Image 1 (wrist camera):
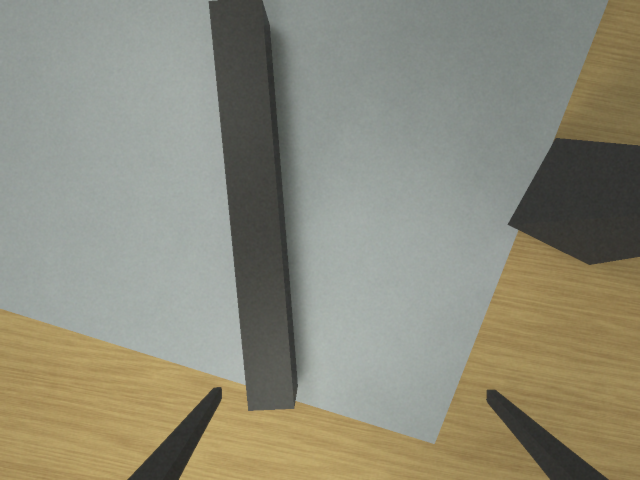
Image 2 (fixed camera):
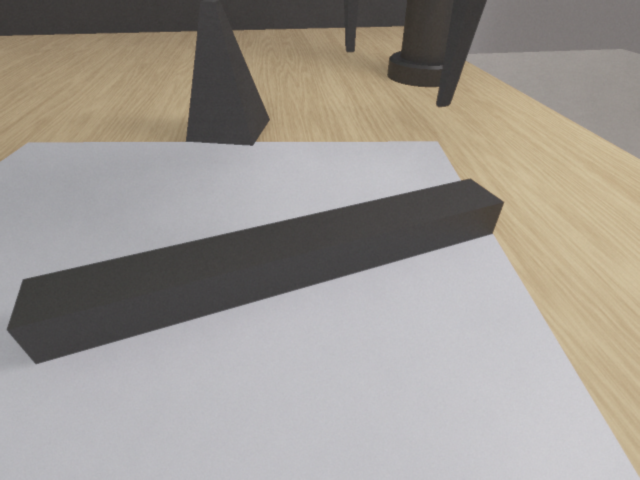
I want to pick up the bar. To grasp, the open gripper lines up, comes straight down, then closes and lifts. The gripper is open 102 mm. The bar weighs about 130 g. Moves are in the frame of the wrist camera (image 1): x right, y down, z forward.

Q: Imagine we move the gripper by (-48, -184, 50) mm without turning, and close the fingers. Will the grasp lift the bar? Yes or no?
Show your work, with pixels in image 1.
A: Open fingertips: (167, 20) and (348, 16)
Their height above the table: 10 mm
Way in: clear.
The fingers overlap it by 12 mm from their tips.
Width at the pads: 27 mm
Once gripped, the pads press on it head-on.
Weight: about 130 g
Center of mass: (258, 218), 113 mm horizontally from the middle of where it's gripped
The pads can hold that.
Answer: Yes

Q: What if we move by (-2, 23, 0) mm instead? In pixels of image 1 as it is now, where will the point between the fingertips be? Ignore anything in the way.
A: (347, 453)

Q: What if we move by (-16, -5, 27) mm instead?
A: (313, 353)

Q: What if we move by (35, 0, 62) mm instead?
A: (398, 338)

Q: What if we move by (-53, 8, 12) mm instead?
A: (224, 397)

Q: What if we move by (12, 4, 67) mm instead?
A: (359, 341)

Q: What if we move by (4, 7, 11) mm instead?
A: (359, 394)

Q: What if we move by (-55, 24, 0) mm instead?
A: (210, 454)

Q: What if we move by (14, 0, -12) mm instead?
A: (397, 412)
